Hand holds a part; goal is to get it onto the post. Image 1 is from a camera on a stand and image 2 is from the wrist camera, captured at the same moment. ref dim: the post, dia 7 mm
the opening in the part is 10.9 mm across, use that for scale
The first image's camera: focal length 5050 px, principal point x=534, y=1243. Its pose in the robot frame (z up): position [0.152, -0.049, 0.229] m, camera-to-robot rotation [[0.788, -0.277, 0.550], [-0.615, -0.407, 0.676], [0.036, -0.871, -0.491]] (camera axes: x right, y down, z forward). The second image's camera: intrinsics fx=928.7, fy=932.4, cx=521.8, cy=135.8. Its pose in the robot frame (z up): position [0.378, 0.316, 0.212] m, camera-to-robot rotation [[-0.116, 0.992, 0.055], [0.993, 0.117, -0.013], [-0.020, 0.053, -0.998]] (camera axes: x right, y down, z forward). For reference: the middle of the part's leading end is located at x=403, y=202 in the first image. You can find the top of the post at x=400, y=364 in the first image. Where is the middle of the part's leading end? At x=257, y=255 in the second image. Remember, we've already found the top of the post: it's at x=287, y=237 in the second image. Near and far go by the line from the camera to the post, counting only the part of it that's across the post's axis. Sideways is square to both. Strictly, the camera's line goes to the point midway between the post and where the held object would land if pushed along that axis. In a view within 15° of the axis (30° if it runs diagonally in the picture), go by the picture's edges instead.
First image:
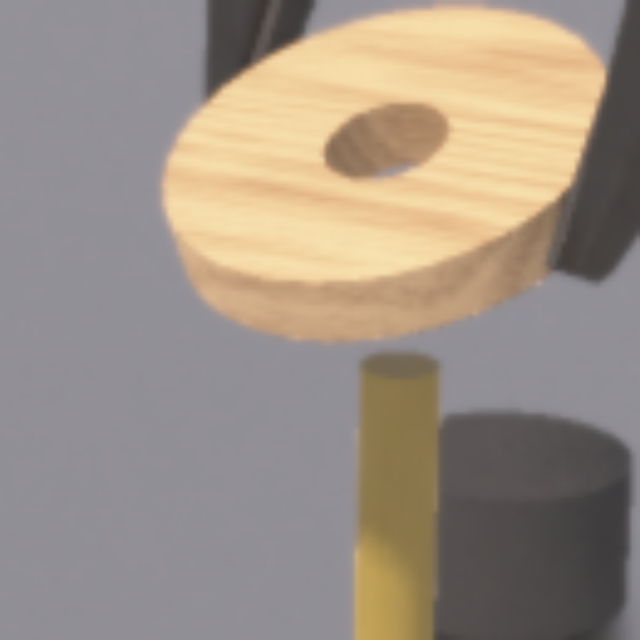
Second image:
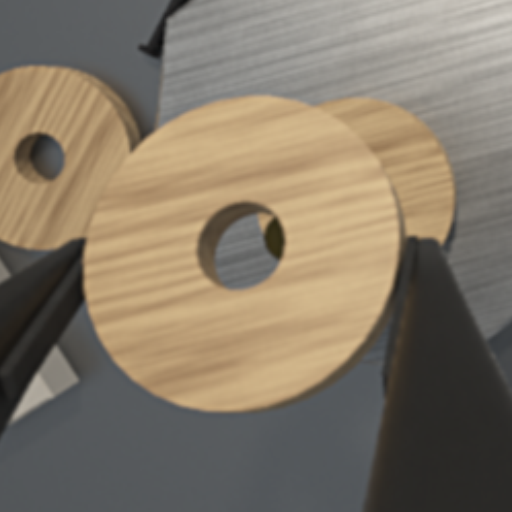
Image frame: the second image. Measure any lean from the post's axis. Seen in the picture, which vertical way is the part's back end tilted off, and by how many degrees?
Up, 19°
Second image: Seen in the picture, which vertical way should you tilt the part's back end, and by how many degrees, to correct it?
Down, 19°
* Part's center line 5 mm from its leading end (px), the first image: x=390, y=153
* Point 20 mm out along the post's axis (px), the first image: x=405, y=137
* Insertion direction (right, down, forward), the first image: [-0.04, 0.87, 0.49]
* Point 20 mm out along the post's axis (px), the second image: x=243, y=264
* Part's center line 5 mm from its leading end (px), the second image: x=244, y=247
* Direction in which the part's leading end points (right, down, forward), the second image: [0.05, 0.32, 0.95]
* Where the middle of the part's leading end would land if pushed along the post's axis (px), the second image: x=287, y=237
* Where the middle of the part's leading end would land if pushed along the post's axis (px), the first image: x=399, y=365
